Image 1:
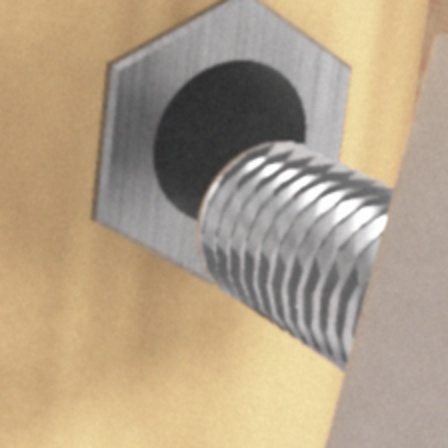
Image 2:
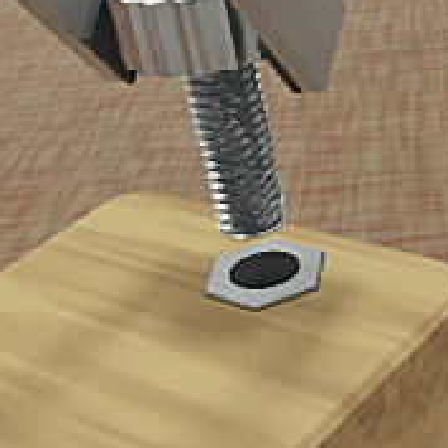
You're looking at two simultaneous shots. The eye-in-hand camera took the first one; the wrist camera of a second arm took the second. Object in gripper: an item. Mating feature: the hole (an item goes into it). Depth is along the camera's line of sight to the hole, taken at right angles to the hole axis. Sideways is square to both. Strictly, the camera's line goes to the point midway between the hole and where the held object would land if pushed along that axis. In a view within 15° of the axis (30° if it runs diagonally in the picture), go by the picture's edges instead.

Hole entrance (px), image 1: x=232, y=142
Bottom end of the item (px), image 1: x=268, y=219
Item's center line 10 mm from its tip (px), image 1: x=343, y=262
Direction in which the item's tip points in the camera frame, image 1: [-0.63, -0.23, 0.74]
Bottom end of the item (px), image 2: x=253, y=224
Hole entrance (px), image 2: x=264, y=269
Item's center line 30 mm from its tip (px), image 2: x=217, y=56
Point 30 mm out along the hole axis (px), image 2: x=234, y=115
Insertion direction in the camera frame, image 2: [0.15, 0.81, 0.57]
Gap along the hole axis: 11.5 mm
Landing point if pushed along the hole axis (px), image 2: x=264, y=280
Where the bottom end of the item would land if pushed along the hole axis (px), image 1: x=193, y=173

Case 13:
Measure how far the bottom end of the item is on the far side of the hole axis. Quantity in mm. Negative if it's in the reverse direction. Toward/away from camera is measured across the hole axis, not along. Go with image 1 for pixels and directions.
-1.5

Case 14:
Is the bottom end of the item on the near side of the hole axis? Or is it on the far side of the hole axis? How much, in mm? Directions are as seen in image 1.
Near side, 1.5 mm

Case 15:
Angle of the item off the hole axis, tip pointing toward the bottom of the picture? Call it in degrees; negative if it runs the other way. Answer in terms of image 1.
1

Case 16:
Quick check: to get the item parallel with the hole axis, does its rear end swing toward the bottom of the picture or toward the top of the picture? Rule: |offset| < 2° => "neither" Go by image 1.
neither

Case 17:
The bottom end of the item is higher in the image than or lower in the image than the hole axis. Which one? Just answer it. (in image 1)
Lower

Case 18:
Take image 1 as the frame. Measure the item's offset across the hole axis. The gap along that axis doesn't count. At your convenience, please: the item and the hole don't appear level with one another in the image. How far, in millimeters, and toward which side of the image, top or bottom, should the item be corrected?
Toward the top, 3.5 mm
